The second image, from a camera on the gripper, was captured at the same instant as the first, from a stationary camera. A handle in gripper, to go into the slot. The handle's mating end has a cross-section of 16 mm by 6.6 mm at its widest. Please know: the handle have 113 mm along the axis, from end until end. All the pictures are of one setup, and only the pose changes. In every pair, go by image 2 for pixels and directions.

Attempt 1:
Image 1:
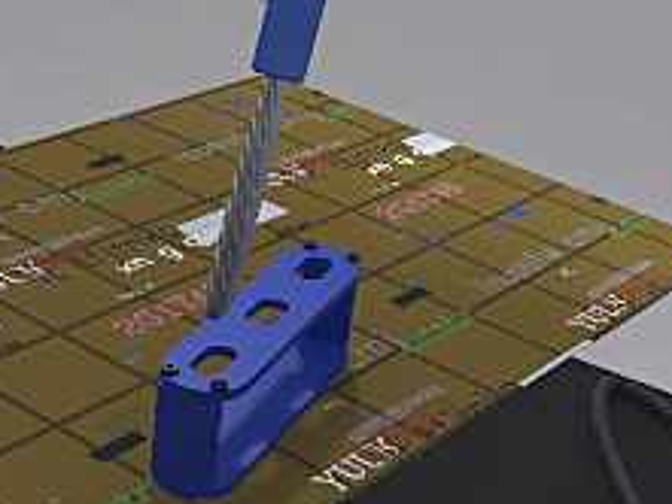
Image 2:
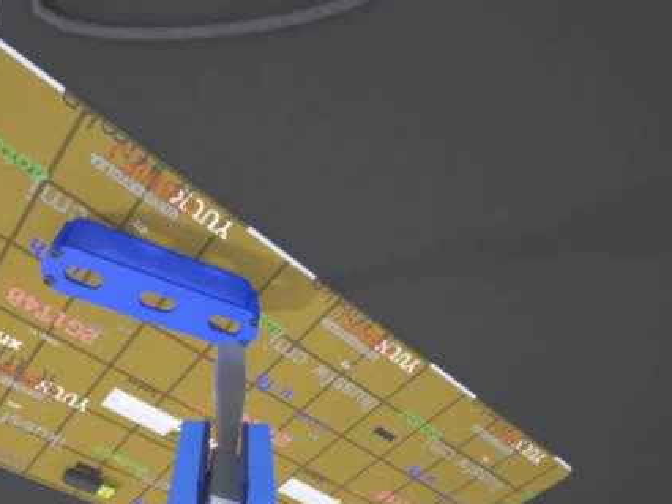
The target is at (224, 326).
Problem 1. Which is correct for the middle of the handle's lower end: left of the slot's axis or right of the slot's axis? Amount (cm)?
0.34 cm right
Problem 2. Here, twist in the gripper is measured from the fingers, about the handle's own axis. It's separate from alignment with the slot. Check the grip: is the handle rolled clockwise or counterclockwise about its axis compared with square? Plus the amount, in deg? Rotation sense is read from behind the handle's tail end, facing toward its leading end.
17 degrees clockwise
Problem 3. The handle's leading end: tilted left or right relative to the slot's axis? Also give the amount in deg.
3 degrees right
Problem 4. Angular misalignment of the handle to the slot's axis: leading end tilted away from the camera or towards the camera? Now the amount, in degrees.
8 degrees away
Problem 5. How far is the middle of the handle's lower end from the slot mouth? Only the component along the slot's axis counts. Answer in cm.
1.71 cm

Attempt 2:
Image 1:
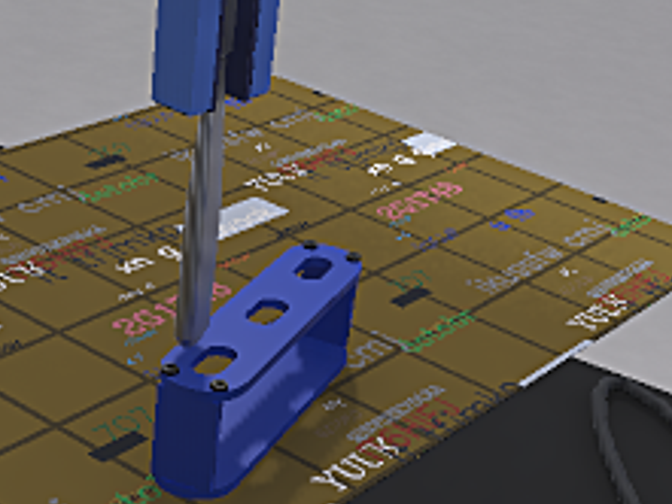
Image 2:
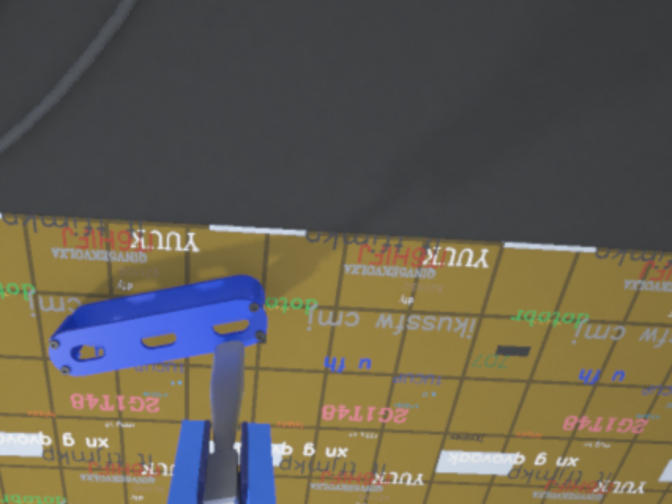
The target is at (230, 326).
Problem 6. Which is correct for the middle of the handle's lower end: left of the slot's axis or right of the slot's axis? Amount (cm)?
0.01 cm left
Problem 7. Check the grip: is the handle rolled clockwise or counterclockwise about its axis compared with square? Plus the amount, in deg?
15 degrees counterclockwise
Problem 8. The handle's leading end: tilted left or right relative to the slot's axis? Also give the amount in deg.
0 degrees
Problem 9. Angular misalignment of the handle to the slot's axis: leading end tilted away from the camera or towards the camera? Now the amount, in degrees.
0 degrees
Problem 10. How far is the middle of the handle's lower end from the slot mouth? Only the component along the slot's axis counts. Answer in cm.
0.23 cm

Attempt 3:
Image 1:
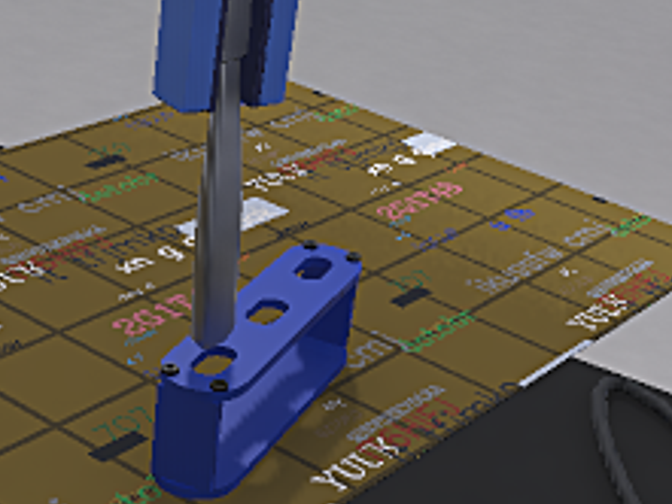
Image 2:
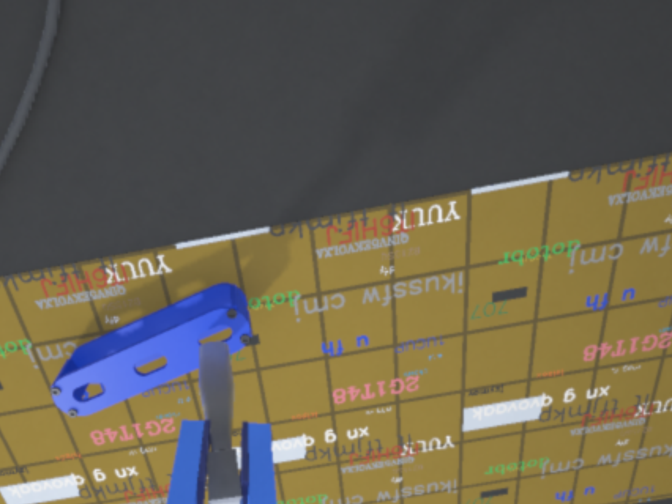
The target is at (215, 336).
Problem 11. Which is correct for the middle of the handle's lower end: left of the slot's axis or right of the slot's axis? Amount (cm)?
0.06 cm left
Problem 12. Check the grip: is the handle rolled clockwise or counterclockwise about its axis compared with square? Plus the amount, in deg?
8 degrees counterclockwise
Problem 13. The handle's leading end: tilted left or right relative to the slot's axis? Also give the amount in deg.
3 degrees left
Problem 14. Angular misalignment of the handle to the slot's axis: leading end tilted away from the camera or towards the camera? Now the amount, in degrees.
0 degrees
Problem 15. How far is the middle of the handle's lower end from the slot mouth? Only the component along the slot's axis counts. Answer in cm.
0.44 cm

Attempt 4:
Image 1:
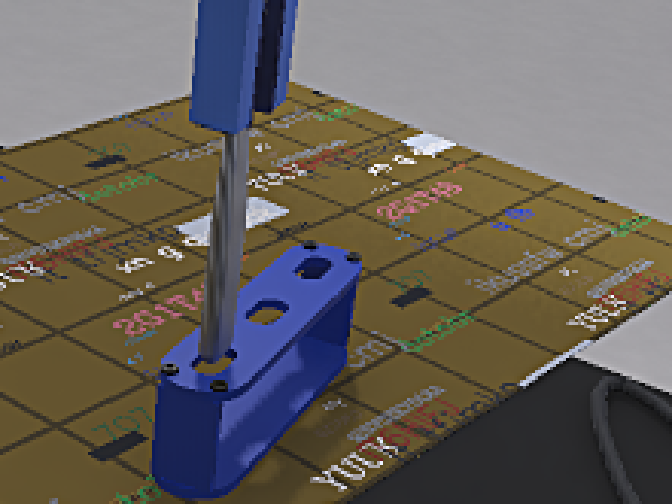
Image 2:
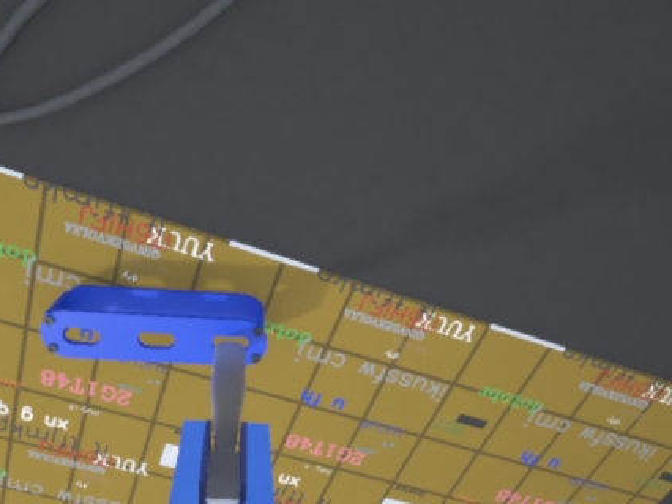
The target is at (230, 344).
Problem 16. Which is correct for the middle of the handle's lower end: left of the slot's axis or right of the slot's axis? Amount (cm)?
0.00 cm
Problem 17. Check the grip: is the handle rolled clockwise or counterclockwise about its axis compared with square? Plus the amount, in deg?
0 degrees
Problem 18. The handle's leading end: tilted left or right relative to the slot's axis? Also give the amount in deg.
0 degrees
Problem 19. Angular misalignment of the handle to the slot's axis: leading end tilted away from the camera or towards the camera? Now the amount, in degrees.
0 degrees
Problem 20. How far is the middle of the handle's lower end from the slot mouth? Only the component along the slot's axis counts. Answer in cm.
0.10 cm

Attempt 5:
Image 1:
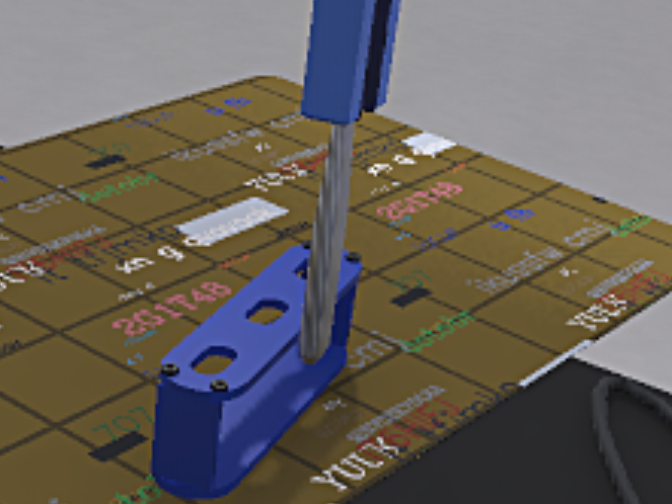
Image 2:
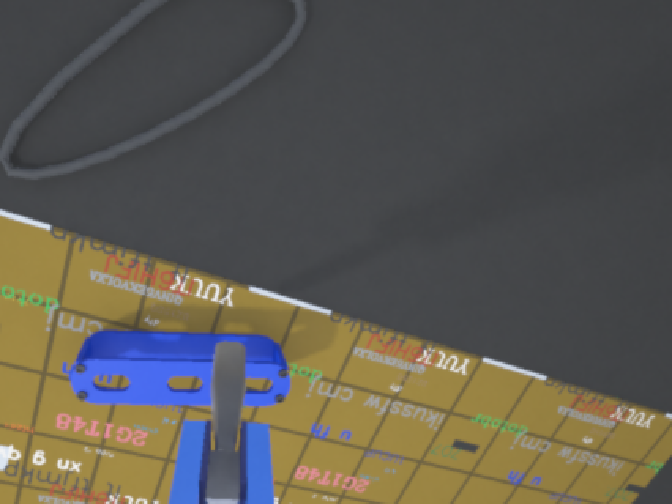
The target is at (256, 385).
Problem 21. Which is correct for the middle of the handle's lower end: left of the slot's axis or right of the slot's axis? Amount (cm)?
0.92 cm left
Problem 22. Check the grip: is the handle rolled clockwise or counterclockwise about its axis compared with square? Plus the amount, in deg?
0 degrees
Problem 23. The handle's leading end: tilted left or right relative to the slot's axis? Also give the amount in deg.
6 degrees right
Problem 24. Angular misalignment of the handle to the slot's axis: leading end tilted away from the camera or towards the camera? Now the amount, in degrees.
1 degree towards
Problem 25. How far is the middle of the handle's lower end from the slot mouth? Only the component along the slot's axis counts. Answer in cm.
0.12 cm

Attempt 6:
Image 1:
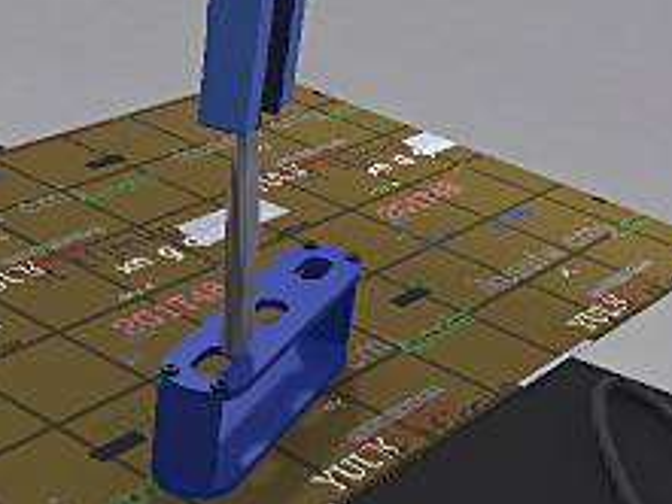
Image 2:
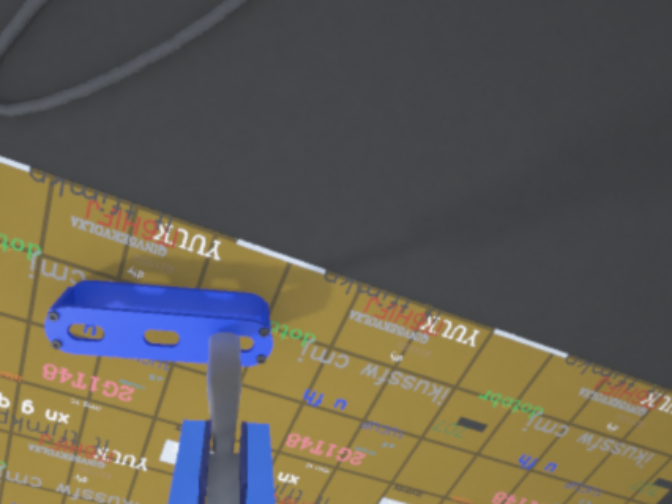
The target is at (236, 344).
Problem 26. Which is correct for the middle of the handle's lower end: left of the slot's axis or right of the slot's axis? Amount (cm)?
0.62 cm left
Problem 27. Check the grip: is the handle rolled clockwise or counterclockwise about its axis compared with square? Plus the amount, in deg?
1 degree counterclockwise
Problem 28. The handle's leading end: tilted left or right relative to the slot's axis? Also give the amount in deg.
2 degrees left
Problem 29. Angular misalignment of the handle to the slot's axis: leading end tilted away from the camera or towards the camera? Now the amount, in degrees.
3 degrees towards
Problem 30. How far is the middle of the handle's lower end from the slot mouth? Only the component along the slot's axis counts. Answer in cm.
0.04 cm
